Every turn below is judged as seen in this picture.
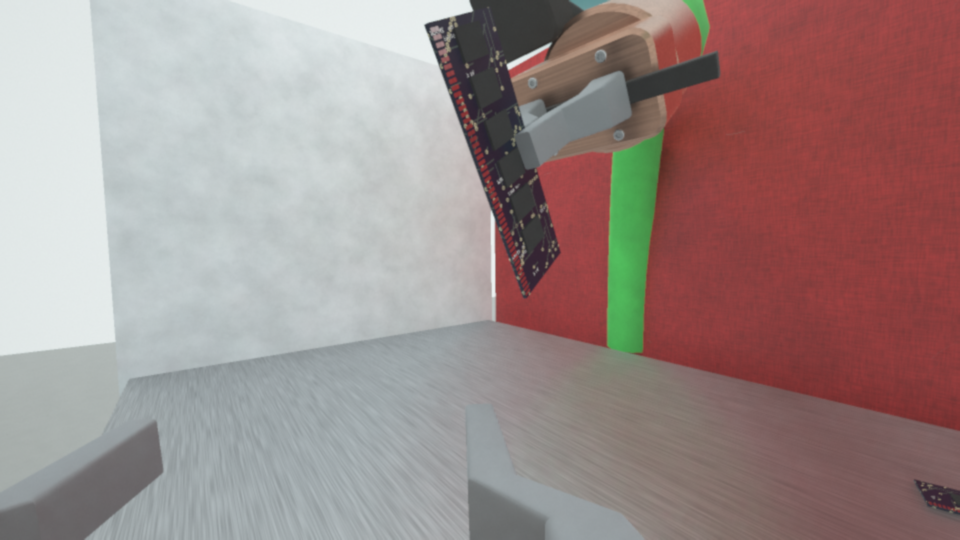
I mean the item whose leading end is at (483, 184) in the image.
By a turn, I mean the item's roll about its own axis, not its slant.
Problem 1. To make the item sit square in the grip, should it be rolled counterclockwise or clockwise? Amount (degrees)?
counterclockwise, 3°
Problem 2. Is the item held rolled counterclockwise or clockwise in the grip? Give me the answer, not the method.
clockwise
